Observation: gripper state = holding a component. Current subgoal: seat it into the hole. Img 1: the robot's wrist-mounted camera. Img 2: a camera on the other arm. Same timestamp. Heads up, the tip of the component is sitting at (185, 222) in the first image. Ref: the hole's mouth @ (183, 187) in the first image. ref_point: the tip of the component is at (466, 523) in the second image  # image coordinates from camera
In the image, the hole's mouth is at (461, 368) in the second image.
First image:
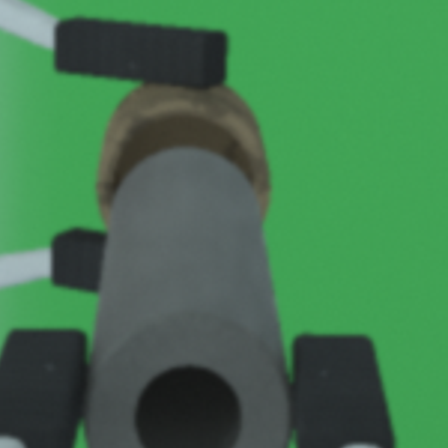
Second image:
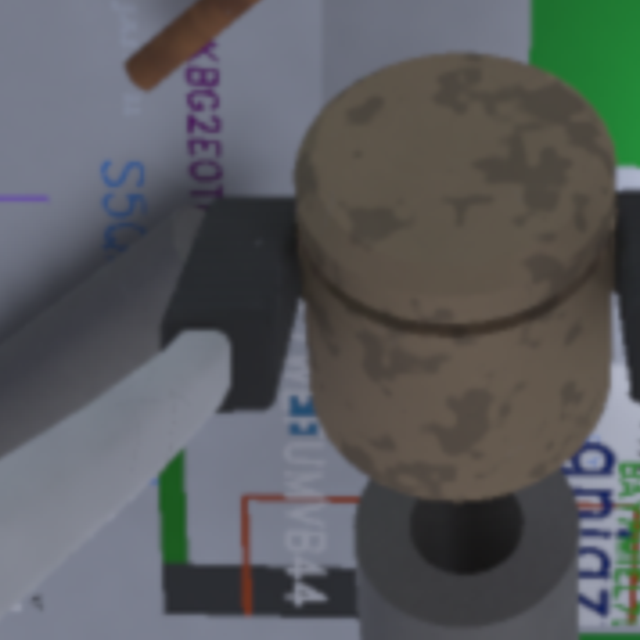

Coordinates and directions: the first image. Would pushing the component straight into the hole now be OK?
Yes. It's lined up and straight, so push it straight in.
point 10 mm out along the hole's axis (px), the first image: (183, 205)
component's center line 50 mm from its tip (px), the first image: (187, 348)
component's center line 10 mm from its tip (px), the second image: (468, 595)
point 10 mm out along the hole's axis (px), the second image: (463, 449)
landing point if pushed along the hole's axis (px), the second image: (462, 366)
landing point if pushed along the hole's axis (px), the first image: (184, 186)
